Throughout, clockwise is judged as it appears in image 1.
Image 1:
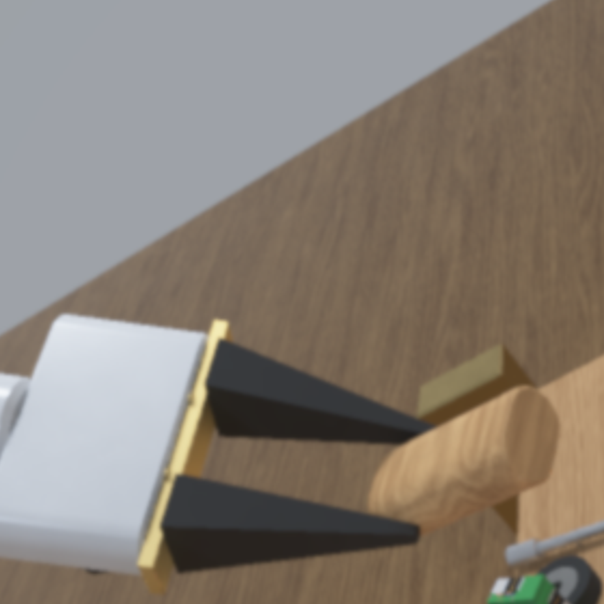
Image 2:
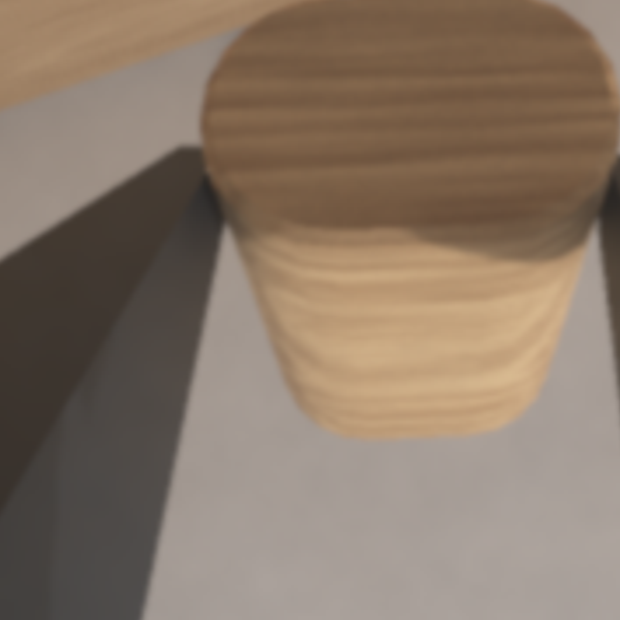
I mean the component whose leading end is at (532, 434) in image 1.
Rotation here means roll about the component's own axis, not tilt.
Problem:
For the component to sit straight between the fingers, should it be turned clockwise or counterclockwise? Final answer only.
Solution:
counterclockwise
